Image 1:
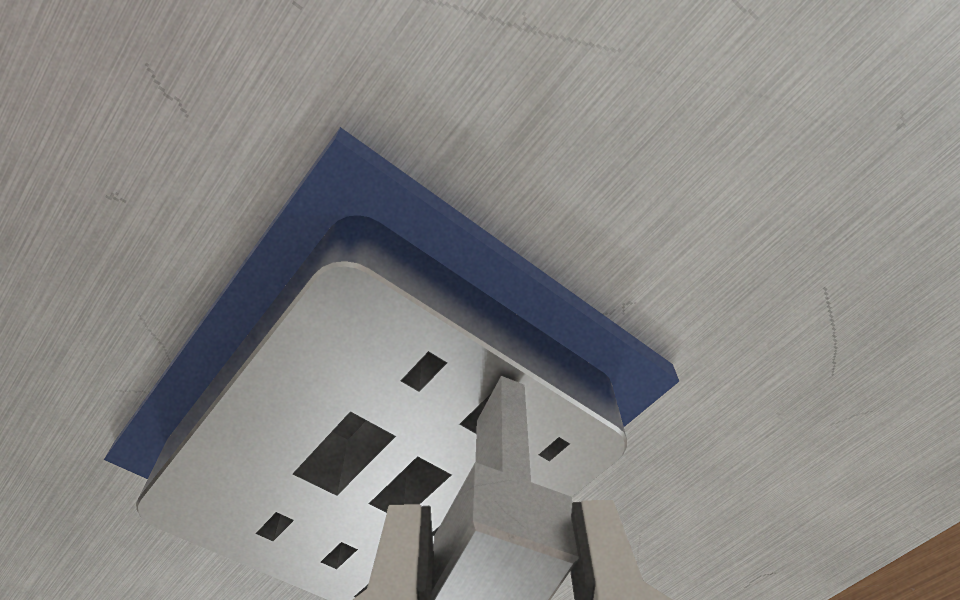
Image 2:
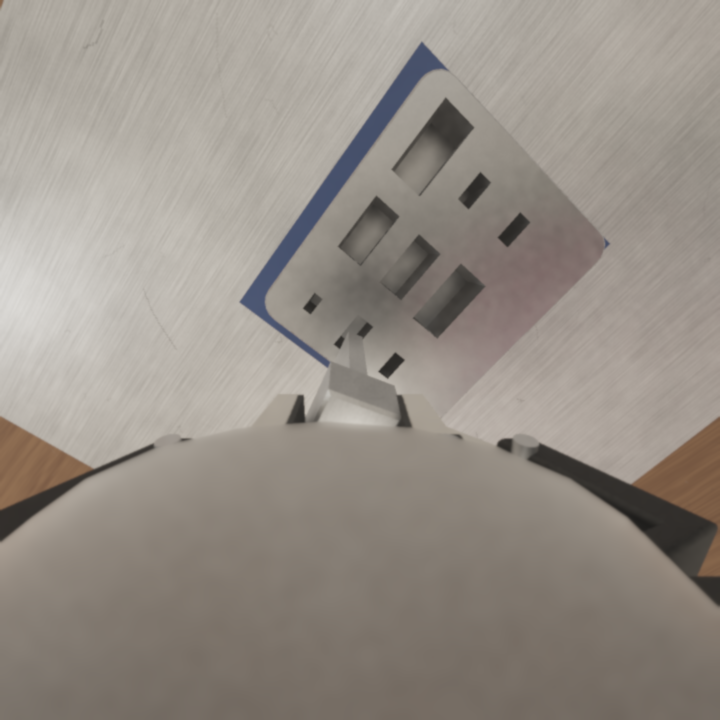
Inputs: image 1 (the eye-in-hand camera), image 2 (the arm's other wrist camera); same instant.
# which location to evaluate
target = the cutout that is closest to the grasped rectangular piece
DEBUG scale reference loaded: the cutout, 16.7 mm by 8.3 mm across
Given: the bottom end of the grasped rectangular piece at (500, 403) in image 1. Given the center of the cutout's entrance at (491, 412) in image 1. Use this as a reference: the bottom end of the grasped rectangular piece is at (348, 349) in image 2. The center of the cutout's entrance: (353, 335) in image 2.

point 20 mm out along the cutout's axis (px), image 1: (494, 471)
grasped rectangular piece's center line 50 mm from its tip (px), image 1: (502, 558)
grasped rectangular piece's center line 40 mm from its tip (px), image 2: (349, 402)
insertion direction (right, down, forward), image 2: [0.00, -0.30, 0.96]
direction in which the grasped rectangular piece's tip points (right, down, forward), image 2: [-0.04, -0.41, 0.91]
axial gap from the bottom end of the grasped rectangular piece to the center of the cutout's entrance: 0.24 cm
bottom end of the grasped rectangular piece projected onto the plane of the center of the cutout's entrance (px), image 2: (348, 347)
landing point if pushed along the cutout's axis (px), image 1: (500, 396)

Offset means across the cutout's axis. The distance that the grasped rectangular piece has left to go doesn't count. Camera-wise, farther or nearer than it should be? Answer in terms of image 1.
Nearer

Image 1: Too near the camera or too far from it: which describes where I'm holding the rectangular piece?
Too near the camera.

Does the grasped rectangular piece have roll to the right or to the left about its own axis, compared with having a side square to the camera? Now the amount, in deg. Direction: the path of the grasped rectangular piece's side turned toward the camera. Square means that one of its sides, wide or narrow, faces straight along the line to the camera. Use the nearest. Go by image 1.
right, 25 degrees

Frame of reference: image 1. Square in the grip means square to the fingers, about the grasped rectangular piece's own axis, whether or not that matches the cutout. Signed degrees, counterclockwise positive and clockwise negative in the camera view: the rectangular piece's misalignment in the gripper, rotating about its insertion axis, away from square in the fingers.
-24°

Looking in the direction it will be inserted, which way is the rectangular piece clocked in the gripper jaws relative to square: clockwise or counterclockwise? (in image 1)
Clockwise

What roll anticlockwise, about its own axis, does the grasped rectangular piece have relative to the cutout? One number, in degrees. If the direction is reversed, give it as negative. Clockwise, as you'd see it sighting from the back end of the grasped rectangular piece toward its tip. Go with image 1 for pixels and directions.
+15

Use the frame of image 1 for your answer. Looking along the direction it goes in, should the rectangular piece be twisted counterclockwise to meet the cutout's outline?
No.

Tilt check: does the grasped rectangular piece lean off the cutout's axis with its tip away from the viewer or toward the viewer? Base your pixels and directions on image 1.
away

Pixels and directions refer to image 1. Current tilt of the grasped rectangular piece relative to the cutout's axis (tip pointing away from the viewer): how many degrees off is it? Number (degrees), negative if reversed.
+7
